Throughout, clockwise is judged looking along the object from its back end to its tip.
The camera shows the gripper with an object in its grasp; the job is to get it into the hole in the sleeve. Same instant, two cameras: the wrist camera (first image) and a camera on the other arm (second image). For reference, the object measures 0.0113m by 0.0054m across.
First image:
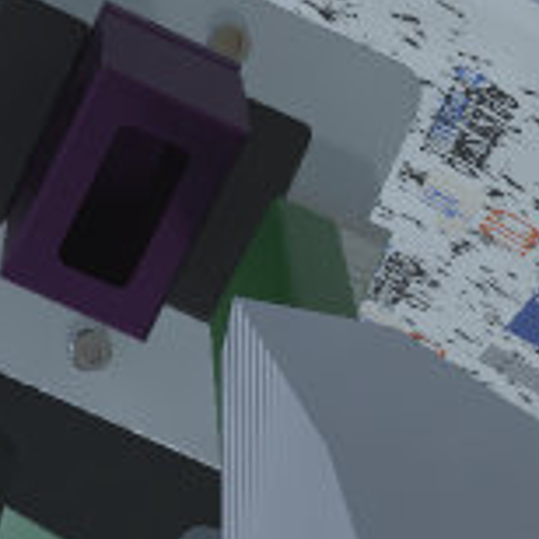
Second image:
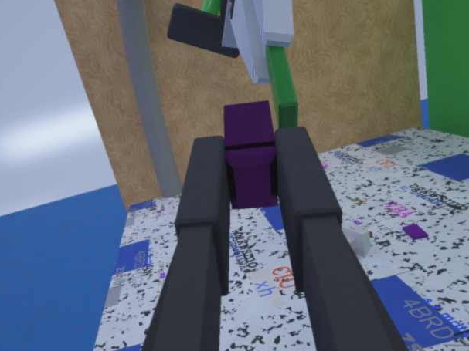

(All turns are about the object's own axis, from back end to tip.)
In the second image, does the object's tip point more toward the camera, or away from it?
Toward

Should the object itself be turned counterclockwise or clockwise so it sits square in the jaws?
Counterclockwise

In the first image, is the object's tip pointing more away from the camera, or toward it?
Away
